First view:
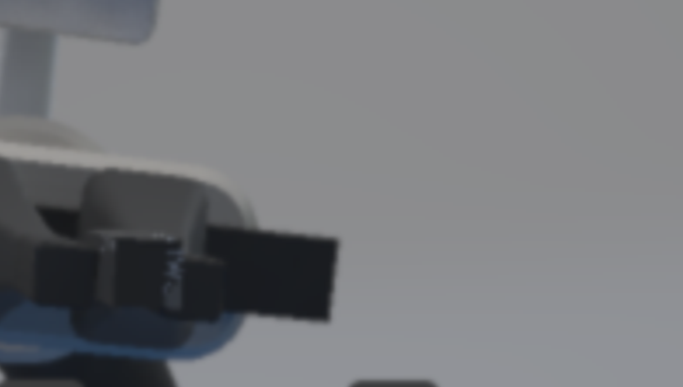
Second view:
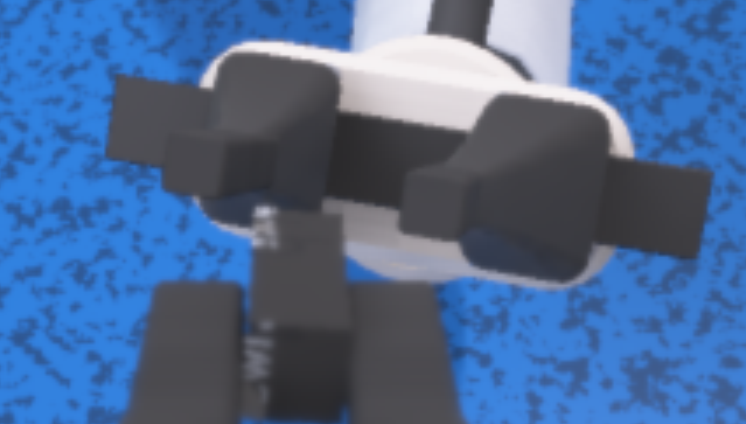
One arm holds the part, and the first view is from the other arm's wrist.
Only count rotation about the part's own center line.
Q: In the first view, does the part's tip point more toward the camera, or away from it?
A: toward
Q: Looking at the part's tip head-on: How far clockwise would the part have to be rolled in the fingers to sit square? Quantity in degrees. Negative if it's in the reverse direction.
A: +5
